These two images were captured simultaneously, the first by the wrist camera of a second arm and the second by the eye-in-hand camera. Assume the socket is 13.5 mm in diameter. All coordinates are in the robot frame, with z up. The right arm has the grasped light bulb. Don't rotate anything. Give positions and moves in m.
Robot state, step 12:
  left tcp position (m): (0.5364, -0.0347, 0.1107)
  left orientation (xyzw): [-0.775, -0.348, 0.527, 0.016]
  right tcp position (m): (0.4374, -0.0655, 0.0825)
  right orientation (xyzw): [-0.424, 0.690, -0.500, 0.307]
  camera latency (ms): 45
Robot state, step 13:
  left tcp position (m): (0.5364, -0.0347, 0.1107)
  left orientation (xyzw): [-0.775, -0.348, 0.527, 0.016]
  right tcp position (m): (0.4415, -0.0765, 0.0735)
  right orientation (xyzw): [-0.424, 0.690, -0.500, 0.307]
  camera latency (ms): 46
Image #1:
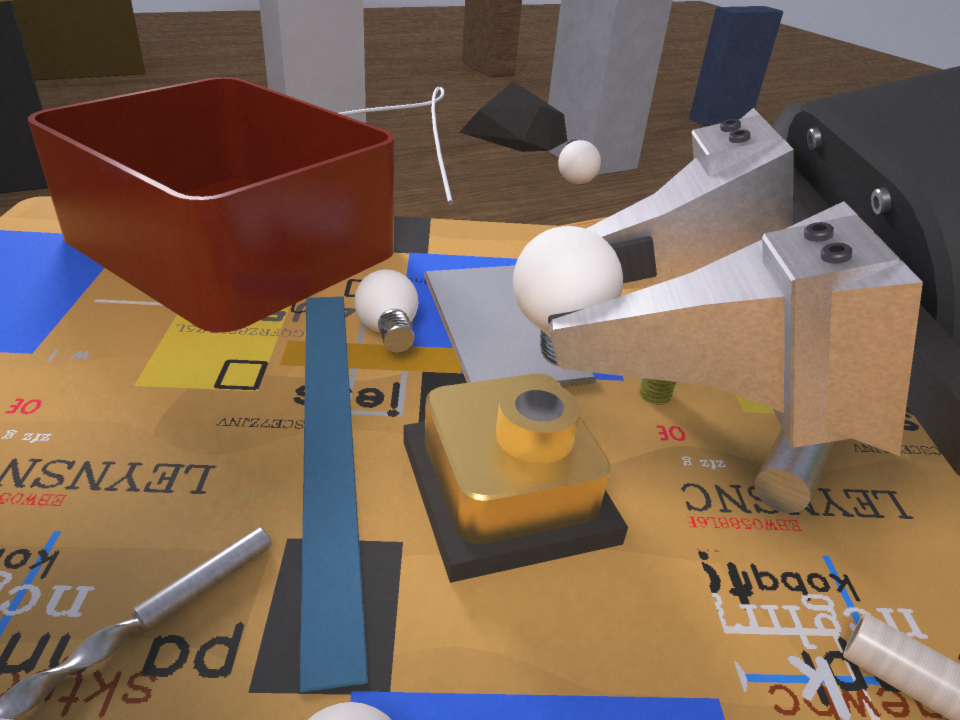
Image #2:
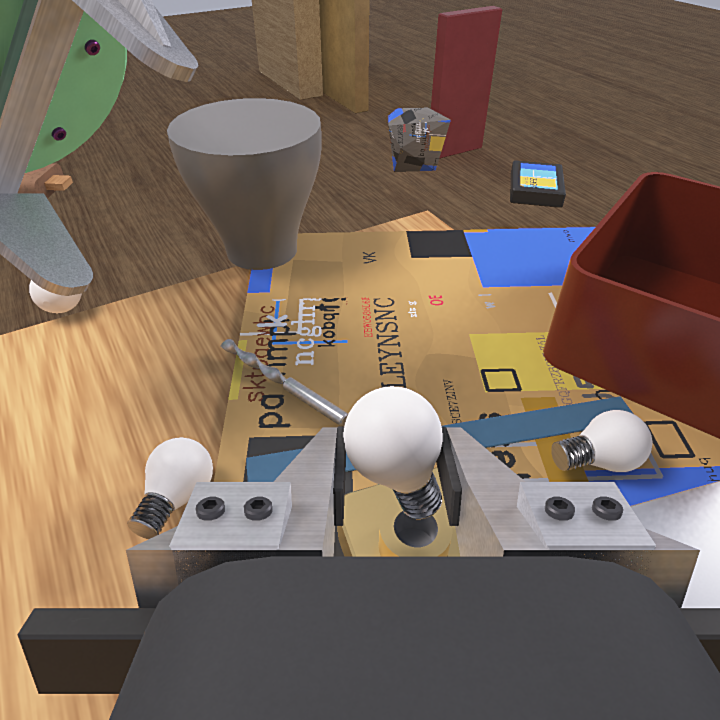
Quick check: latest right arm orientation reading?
[-0.424, 0.690, -0.500, 0.307]
